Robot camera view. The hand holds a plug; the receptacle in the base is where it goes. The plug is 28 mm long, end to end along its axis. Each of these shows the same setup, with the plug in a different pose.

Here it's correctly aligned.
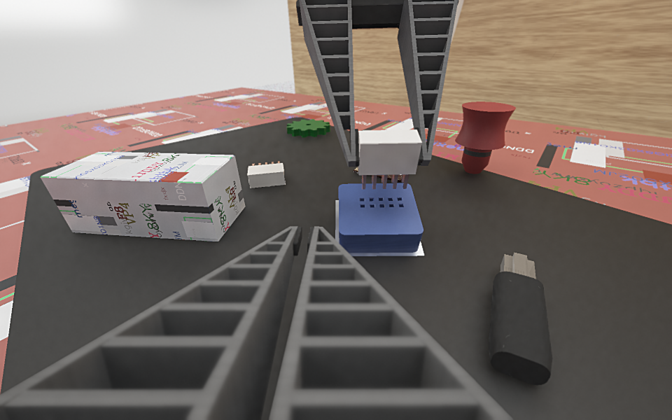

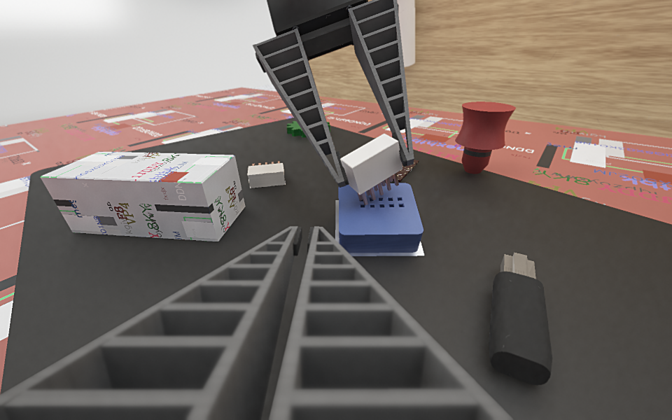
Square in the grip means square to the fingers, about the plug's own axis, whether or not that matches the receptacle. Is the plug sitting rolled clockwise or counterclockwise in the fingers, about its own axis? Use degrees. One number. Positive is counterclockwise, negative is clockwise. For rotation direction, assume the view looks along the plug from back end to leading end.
21

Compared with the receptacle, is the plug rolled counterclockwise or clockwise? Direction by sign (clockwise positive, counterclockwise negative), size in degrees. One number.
-29

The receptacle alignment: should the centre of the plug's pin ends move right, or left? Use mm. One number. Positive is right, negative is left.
2.0

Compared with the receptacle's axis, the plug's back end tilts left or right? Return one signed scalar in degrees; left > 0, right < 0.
15

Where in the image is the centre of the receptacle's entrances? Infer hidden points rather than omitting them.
[381, 202]

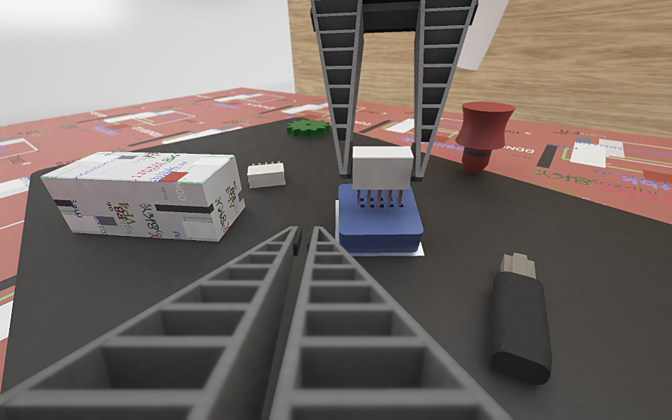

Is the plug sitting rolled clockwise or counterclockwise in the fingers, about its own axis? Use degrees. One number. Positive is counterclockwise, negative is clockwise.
6

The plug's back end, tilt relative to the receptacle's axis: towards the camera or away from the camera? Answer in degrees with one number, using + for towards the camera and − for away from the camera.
-7

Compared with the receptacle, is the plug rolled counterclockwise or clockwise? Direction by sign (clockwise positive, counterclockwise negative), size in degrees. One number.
3

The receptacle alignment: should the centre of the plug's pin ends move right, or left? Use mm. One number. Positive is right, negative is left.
1.7

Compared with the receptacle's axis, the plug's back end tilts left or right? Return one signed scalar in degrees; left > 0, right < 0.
2

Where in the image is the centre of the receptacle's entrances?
[381, 202]

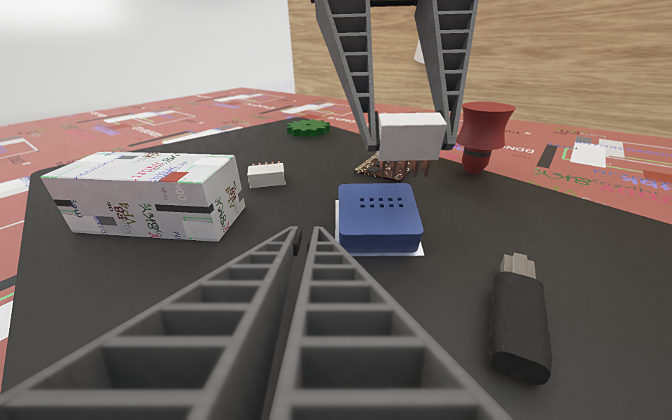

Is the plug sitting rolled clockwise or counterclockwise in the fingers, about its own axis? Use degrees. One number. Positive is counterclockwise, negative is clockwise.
0

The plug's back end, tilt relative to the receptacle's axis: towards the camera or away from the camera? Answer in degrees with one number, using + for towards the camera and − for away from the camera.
-2

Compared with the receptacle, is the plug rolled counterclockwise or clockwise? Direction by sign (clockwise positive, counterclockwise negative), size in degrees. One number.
0

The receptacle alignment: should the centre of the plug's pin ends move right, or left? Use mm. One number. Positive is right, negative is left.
-8.5

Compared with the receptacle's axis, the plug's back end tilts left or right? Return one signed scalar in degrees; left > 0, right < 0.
0

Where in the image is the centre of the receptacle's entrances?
[381, 202]

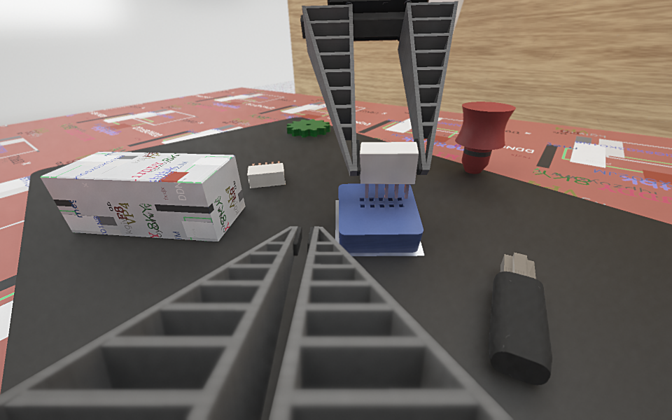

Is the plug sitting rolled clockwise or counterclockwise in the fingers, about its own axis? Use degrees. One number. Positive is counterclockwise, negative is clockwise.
-7

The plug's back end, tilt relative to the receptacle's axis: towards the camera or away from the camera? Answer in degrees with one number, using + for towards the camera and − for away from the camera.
-4

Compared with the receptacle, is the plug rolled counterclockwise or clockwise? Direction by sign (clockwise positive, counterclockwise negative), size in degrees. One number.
6

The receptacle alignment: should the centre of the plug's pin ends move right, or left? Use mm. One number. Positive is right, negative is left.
-1.9

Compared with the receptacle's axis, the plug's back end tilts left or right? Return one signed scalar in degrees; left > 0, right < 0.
3

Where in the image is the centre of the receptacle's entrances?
[381, 202]

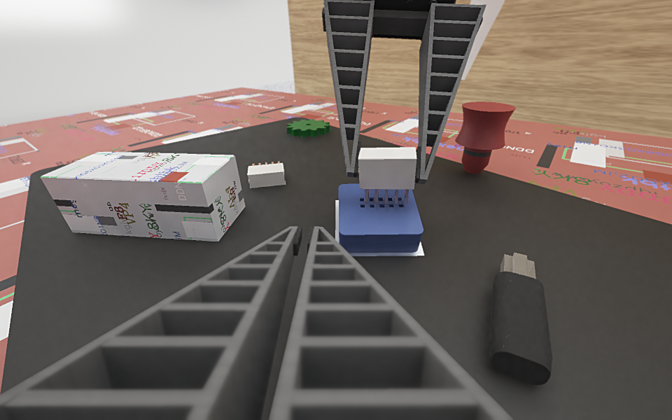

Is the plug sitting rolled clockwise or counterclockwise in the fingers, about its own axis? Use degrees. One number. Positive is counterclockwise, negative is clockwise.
-1

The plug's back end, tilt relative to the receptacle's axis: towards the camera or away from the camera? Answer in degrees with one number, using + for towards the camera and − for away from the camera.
-5

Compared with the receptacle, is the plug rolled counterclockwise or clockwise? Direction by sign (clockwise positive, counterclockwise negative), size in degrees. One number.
9

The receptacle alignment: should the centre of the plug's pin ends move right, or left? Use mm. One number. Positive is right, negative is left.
-2.4

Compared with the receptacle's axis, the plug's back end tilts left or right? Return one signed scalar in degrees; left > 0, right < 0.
5

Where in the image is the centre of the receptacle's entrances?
[381, 202]

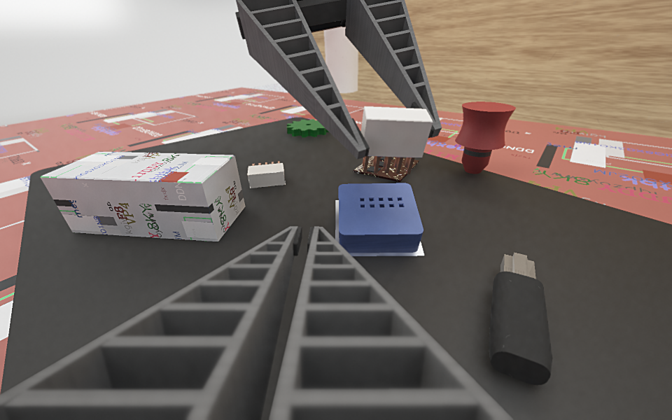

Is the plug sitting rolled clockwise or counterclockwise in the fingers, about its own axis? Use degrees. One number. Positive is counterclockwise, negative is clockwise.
-19

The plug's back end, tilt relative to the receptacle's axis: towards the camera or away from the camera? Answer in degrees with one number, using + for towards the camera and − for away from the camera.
-1

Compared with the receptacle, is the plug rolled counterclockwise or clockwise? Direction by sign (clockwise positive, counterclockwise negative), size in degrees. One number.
-1

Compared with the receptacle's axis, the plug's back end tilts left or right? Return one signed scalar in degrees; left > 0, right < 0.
-4

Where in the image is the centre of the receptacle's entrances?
[381, 202]

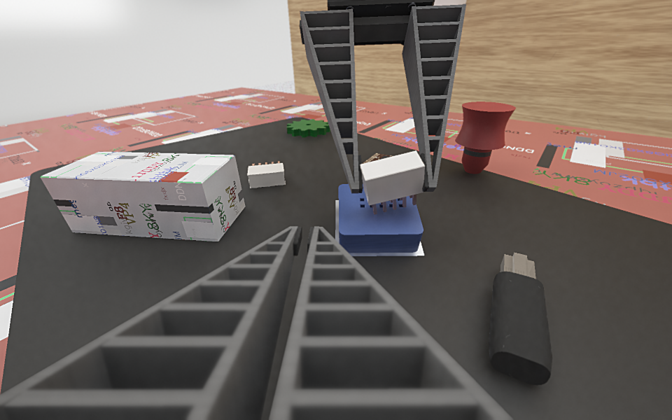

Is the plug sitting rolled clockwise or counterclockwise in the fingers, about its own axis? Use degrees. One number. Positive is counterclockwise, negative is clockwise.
9

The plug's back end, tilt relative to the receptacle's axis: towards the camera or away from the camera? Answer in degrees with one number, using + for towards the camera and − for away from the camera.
8

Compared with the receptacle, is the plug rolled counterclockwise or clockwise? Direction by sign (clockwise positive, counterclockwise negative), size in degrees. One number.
-9

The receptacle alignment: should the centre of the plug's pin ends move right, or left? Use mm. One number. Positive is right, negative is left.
-6.2

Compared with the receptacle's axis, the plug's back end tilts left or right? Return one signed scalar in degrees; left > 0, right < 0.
8

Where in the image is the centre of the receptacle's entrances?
[381, 202]
